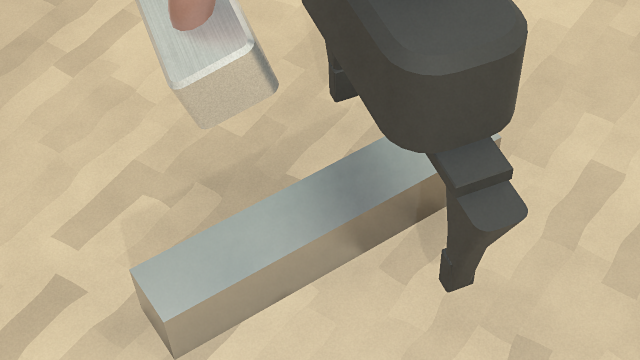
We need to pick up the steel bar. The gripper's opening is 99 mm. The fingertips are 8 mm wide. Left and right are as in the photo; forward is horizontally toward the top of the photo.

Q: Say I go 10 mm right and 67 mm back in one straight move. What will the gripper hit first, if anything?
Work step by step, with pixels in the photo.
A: Path of the gripper's tip: [395, 179] to [431, 323]
Height above the table: 14 mm to 14 mm
After 38 mm, a finger hits the steel bar at [373, 142].
Answer: The steel bar
